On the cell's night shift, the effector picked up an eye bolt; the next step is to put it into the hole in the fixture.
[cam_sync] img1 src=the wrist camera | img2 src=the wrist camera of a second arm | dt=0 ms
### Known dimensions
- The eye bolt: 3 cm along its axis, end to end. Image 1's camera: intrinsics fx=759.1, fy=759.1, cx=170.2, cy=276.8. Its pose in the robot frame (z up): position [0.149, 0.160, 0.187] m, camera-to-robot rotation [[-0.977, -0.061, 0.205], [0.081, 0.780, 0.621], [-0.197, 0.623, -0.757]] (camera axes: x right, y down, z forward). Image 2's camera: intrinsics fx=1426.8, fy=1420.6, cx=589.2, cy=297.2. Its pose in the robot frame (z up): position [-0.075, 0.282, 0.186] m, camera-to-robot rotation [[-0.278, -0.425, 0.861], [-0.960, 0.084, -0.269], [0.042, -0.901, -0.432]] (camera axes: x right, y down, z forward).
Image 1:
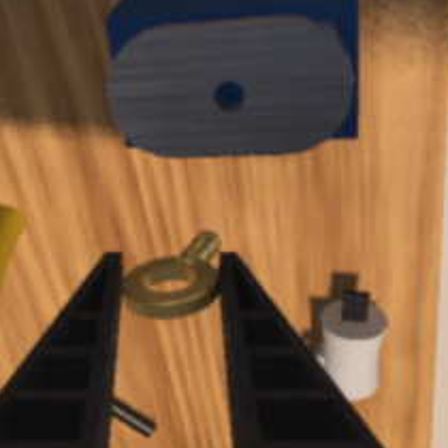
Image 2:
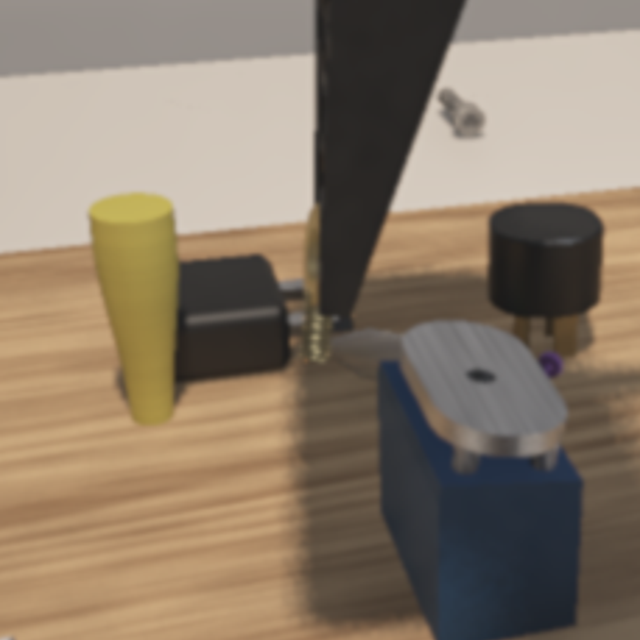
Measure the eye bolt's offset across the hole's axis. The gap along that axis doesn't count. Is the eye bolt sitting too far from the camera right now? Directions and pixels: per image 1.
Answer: Yes
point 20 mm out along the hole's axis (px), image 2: (495, 285)
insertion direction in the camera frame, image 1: [0.22, -0.51, 0.83]
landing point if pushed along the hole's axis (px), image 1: (210, 239)
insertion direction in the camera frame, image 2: [-0.17, 0.91, 0.38]
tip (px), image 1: (209, 241)
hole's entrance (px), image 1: (229, 96)
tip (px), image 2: (314, 357)

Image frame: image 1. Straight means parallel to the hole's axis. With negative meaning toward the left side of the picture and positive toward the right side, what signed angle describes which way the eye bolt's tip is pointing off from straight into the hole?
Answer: +12°

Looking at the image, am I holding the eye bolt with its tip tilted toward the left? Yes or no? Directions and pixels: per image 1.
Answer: No
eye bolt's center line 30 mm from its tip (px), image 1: (149, 309)
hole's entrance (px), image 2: (481, 376)
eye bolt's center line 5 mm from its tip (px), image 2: (316, 333)
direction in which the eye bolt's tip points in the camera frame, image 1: [0.43, -0.48, 0.77]
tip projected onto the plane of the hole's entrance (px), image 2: (314, 361)

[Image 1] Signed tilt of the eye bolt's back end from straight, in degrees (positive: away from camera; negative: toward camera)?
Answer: +4°

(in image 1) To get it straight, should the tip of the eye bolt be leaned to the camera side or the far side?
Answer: Lean it 4° to the far side.
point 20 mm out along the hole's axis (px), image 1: (212, 131)

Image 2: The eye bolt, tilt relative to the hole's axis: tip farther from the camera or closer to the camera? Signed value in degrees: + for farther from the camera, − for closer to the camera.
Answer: -12
